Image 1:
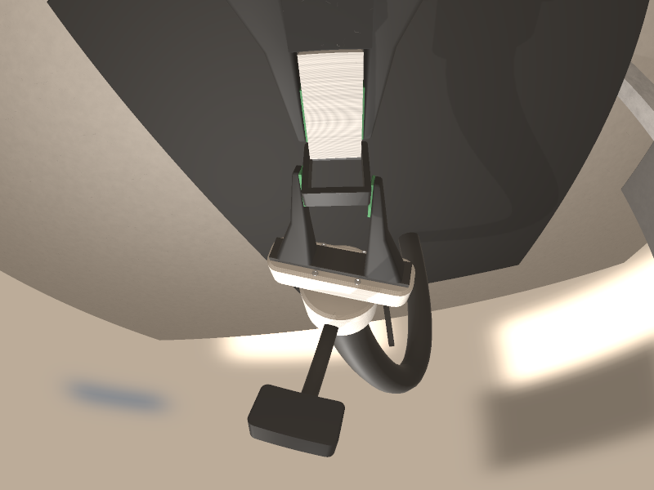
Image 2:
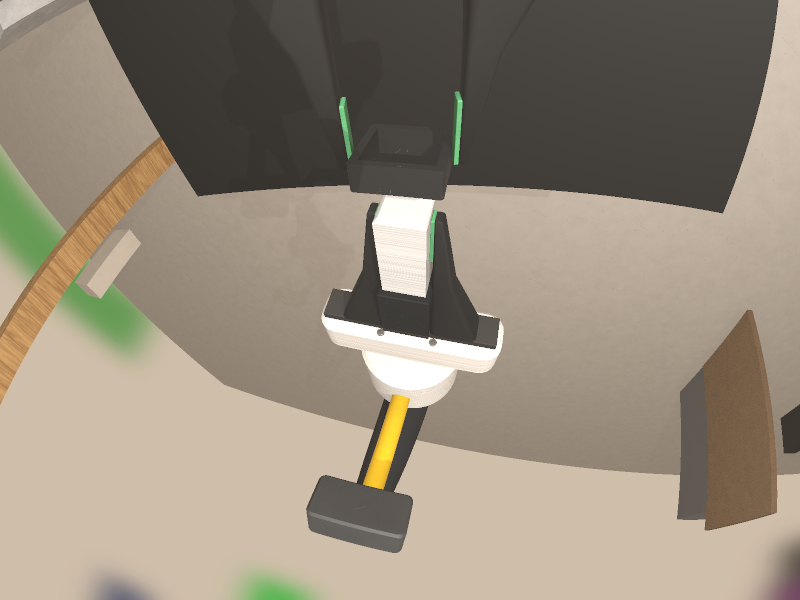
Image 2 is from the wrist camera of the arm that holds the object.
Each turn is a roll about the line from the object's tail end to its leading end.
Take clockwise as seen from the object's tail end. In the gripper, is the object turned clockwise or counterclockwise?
clockwise
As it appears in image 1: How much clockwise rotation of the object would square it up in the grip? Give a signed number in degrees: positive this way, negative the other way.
13
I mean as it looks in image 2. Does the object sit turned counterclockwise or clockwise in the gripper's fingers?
clockwise
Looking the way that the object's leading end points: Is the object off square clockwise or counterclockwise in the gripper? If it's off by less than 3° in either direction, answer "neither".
clockwise
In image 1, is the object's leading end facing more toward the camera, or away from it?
toward
